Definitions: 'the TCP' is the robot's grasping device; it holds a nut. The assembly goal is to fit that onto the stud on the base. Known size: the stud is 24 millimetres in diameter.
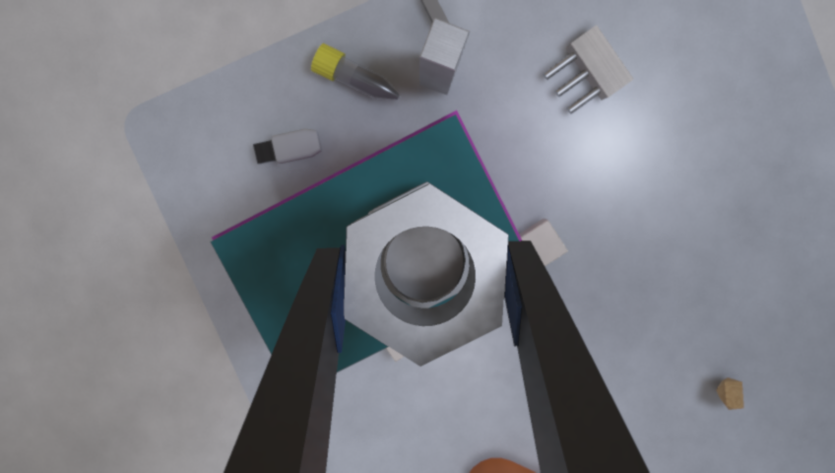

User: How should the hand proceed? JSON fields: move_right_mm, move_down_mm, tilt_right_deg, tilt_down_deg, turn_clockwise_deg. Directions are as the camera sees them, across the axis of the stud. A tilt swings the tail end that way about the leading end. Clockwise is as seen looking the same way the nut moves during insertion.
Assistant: {"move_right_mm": 0.0, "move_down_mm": 0.0, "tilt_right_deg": 0, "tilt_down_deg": 0, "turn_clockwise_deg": 0}
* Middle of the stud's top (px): (424, 262)
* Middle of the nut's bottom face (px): (424, 264)
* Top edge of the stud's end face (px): (424, 223)
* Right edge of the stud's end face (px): (463, 262)
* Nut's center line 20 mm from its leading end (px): (425, 276)
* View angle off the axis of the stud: 8°
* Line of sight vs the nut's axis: 8°
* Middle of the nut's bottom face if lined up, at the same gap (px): (424, 264)
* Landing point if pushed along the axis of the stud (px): (424, 261)
